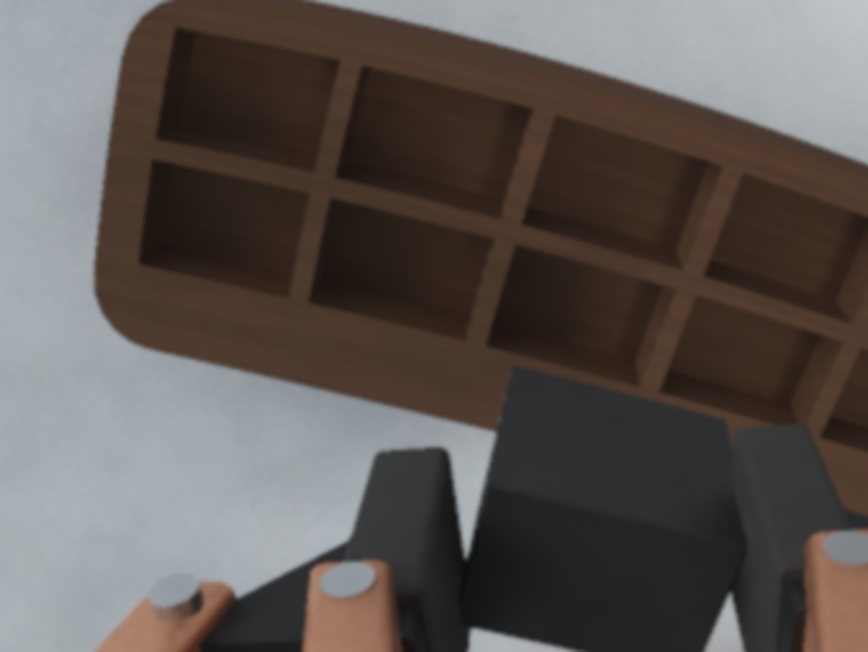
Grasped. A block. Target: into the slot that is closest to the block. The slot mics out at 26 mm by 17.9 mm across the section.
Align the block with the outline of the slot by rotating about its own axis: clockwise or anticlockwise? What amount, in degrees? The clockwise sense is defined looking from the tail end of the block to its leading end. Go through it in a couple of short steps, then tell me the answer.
Across its leading end, its midline runs from [496, 428] to [703, 479]
Matched to the slot, that would run from [497, 425] to [701, 482]
So it's rolled about 2° anticlockwise
Final answer: clockwise, 2 deg
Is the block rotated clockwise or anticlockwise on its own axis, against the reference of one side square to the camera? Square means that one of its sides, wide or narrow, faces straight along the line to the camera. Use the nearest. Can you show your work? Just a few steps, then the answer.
Across its leading end, its midline runs from [496, 428] to [703, 479]
Square to the camera, that would run from [494, 450] to [708, 458]
So it's rolled about 14° clockwise
Final answer: clockwise
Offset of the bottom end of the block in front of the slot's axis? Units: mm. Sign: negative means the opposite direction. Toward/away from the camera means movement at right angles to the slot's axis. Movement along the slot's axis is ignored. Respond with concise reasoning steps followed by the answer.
Leading end at [601, 454], slot at [579, 317]
Gap along the axis ≈ 46.1 mm
Pushed straight in, it lands at [590, 310]
Its miss has a component of 6.3 px toward the viewer
Scale that way ≈ 5.87 px/mm
Offset = 6.3 / 5.87 = 1.1 mm
Final answer: 1.1
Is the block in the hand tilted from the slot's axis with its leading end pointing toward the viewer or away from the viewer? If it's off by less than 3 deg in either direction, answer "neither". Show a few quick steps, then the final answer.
Leading end at [601, 454]
20 mm back along its center line: [598, 549]
If it were straight, that would be at [608, 551]
The difference has a component of 2.7 px toward the viewer
At about 8.12 px/mm, that's 2.7 / 8.12 = 0.3 mm
Its tail end leans asin(0.3 / 20) = 1° that way, so its leading end points away from the viewer
Final answer: neither
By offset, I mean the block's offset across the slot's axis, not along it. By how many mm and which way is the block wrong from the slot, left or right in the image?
1.7 mm right
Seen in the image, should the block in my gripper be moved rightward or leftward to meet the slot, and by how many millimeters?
Leftward, 1.7 mm
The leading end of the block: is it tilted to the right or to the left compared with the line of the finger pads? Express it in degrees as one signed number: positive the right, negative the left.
3
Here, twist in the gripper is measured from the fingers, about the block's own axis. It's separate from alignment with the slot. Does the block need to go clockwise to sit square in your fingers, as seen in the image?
No
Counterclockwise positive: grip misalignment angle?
-18°
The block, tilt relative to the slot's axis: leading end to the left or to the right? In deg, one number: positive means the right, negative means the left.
3
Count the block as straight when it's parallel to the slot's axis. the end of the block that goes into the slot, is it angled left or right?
right
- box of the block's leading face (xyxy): [481, 363, 726, 536]
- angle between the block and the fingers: 3 deg
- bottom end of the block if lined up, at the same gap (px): [587, 462]
